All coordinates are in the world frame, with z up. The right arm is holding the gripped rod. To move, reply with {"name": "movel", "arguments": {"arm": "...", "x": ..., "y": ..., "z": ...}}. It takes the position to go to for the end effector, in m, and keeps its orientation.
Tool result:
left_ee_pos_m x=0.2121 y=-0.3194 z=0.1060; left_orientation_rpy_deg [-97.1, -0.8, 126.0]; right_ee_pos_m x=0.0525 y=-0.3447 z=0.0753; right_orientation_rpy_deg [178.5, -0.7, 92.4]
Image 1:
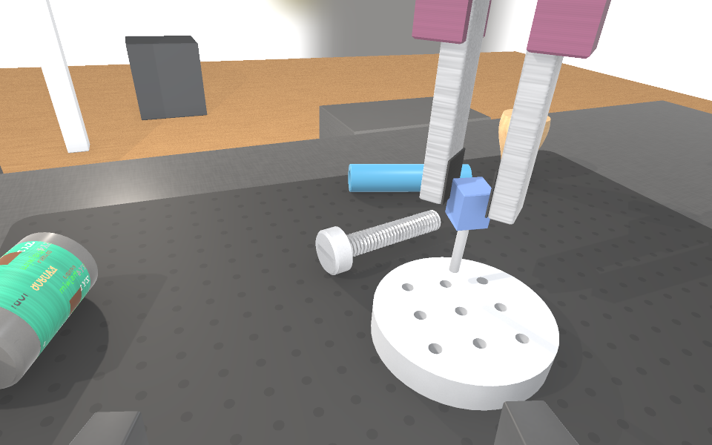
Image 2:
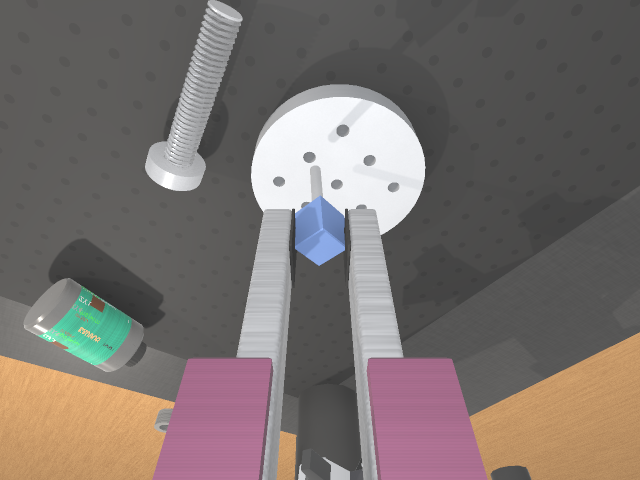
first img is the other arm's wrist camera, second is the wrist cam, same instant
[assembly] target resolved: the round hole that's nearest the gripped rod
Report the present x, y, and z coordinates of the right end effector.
x=0.0525 y=-0.3447 z=0.0753
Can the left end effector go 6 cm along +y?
{"name": "movel", "arguments": {"arm": "left", "x": 0.2121, "y": -0.2594, "z": 0.1060}}
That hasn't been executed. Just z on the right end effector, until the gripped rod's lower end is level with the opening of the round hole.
{"name": "movel", "arguments": {"arm": "right", "x": 0.0525, "y": -0.3447, "z": 0.0631}}
